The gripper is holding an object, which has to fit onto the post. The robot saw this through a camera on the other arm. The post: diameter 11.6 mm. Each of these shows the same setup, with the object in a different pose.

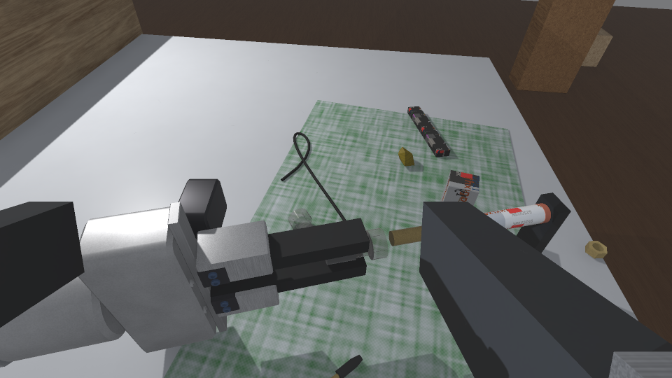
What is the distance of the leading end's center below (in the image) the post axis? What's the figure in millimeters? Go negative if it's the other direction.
1.9

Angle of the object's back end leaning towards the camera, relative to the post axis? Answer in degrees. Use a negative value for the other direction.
-1.5
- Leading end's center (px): [383, 242]
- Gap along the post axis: 6.3 mm

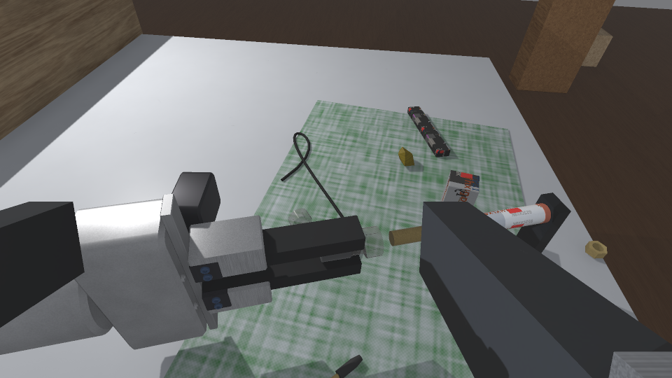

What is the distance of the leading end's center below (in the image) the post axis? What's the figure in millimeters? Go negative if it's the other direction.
0.0

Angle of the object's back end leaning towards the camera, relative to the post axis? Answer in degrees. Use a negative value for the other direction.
0.0
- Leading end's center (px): [378, 240]
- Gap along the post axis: 10.2 mm

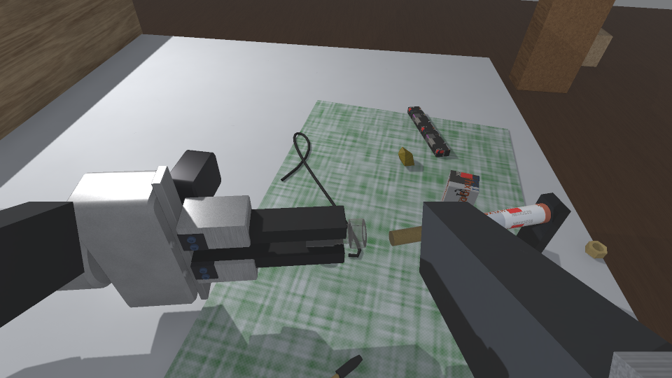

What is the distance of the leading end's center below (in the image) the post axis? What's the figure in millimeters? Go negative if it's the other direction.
-7.5

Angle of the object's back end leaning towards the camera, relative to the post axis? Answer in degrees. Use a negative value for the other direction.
-5.2
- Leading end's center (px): [364, 233]
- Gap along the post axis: 18.5 mm

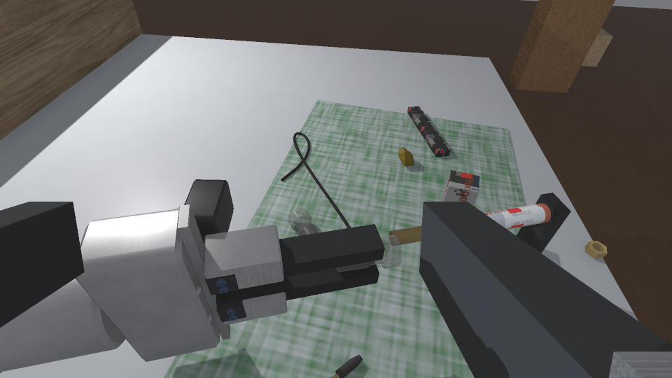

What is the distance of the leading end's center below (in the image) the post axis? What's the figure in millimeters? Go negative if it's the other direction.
9.1

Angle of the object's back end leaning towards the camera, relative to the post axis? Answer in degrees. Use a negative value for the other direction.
1.2
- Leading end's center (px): [396, 250]
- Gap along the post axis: 0.4 mm

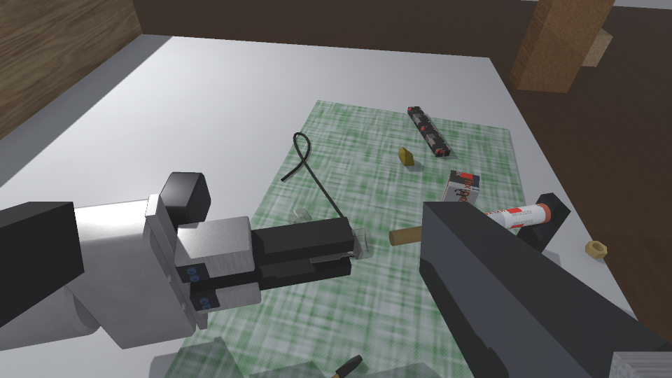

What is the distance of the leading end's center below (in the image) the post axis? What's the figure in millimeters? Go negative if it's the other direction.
-0.1

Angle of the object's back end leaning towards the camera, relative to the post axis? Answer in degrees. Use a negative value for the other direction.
-0.4
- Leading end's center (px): [368, 242]
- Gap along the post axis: 17.9 mm
